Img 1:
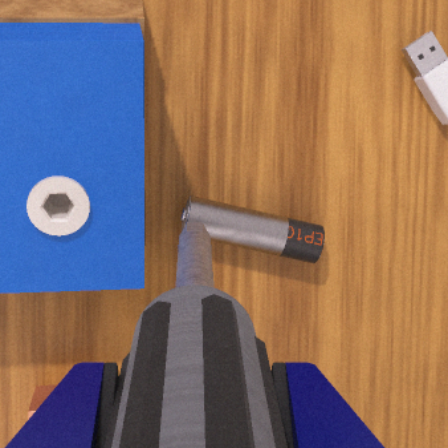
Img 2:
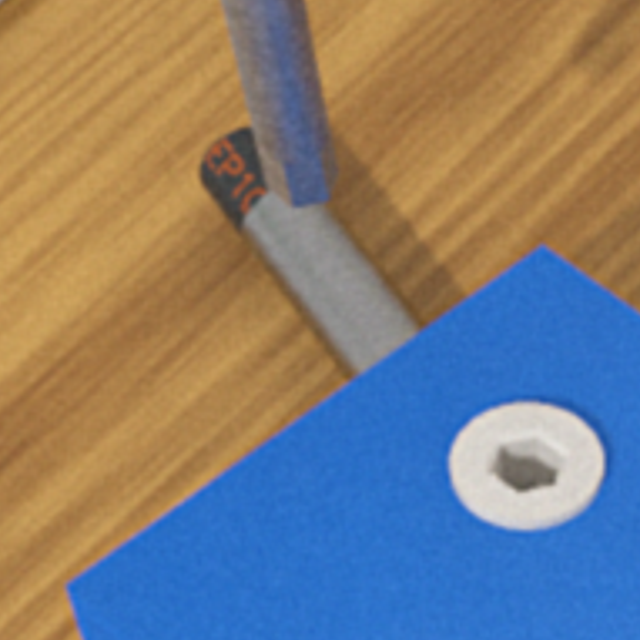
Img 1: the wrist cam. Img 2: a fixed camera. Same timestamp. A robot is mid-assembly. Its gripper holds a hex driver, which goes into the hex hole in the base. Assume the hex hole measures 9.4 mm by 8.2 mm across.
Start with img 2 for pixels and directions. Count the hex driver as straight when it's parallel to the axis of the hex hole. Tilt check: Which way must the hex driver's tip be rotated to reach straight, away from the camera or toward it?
The tip must be rotated 10.1° toward the camera.

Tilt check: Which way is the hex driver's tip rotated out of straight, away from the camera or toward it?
The tip is rotated 10.1° away from the camera.

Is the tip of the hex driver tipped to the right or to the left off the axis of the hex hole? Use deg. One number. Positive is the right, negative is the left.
2.3

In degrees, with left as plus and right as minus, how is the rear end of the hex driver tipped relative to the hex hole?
+2.3°

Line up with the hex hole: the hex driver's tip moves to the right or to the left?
right

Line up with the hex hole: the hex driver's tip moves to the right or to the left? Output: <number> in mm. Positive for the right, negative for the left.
24

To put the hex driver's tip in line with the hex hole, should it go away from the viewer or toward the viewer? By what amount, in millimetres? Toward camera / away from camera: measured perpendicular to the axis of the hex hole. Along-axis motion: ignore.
toward, 31 mm

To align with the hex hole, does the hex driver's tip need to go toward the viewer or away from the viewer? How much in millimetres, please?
toward, 31 mm
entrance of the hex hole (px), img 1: (58, 207)
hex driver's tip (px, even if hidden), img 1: (194, 235)
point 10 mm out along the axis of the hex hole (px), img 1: (56, 220)
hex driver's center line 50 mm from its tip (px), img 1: (194, 299)
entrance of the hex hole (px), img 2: (527, 460)
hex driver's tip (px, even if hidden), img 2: (303, 182)
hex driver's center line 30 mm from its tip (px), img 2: (268, 23)
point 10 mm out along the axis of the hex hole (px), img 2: (526, 409)
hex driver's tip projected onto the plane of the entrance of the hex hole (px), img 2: (317, 289)
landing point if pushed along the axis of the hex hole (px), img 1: (188, 209)
